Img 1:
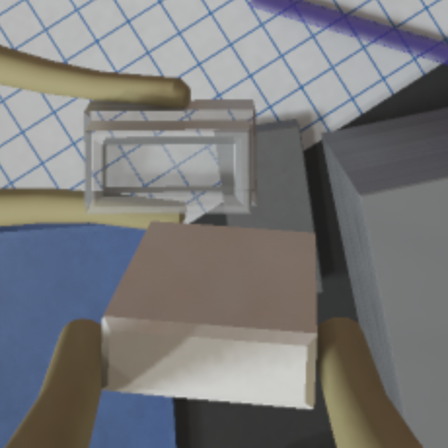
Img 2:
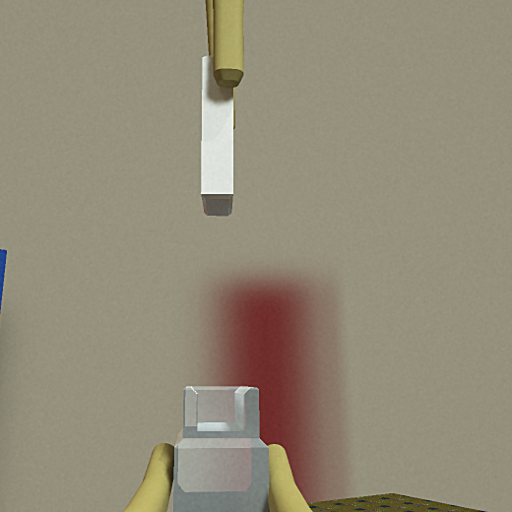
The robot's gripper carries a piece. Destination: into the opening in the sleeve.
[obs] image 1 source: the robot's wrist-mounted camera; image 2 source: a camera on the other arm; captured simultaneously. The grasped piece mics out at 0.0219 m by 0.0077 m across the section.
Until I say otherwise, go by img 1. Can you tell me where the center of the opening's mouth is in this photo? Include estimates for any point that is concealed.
(168, 172)

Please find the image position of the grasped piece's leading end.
(231, 253)

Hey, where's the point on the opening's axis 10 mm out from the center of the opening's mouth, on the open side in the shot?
(166, 186)

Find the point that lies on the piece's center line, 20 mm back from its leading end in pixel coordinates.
(219, 306)

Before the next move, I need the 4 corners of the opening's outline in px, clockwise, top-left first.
(101, 146), (234, 145), (235, 197), (101, 198)

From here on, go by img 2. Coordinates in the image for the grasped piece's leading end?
(217, 208)

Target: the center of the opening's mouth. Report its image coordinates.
(218, 386)

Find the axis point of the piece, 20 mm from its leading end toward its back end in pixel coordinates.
(217, 133)

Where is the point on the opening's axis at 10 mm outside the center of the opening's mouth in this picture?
(218, 340)

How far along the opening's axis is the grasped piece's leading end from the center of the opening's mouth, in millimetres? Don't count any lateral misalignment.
45 mm

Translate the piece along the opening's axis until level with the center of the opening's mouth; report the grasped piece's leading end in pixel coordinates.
(217, 386)

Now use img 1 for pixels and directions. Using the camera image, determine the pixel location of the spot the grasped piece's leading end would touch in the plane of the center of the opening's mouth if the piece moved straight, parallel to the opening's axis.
(225, 173)

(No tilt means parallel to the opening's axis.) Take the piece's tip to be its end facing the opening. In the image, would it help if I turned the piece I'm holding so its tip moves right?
No

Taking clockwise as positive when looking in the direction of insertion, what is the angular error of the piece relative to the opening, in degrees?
3°

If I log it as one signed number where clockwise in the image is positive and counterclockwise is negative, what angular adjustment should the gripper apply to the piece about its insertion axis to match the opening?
-3°

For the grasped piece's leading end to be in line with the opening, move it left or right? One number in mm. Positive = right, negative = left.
-10

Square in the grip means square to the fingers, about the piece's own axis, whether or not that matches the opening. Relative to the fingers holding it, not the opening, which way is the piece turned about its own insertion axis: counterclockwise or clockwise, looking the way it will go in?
Clockwise

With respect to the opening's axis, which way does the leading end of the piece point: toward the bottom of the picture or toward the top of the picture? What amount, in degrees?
0°
